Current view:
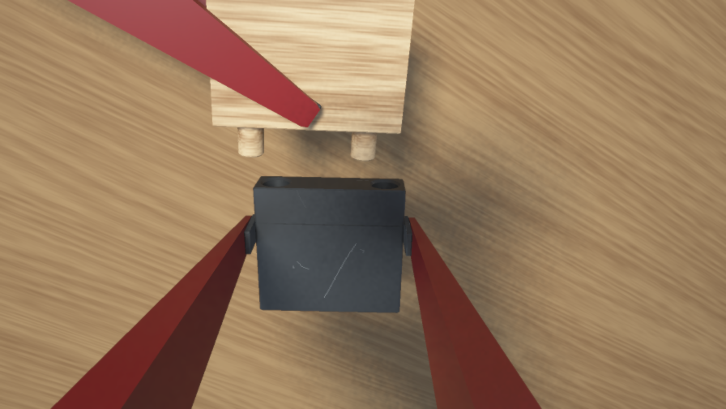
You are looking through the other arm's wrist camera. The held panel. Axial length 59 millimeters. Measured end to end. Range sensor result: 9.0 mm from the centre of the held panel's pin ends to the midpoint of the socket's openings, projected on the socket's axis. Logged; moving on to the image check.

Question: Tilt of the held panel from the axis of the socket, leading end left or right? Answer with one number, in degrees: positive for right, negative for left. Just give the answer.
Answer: -3

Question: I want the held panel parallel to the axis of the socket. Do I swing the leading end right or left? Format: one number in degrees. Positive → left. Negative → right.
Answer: -3

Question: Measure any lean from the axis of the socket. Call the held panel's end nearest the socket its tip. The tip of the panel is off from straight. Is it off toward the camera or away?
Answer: away

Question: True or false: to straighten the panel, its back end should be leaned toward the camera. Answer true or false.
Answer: false

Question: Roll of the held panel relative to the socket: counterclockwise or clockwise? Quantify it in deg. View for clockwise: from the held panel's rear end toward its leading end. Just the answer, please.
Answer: counterclockwise, 6 degrees

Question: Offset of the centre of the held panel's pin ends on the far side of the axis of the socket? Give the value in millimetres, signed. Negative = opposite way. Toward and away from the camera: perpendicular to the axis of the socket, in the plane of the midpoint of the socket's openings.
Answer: 1

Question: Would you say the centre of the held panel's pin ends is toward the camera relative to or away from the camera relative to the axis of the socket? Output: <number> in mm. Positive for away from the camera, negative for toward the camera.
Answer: 1

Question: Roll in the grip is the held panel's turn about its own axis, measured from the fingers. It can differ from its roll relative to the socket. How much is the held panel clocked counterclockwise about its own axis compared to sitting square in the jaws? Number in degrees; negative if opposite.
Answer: 5

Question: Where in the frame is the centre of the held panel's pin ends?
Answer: [307, 155]

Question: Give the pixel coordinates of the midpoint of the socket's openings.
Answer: [330, 182]

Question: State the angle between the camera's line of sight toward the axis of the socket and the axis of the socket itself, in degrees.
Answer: 72 degrees

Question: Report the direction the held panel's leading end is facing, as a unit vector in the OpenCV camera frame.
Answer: [-0.07, 0.91, 0.42]

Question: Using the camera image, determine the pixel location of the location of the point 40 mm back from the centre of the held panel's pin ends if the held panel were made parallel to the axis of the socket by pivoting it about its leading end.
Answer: [305, 25]

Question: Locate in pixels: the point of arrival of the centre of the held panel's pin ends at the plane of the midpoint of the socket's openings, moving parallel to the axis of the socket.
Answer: [308, 182]
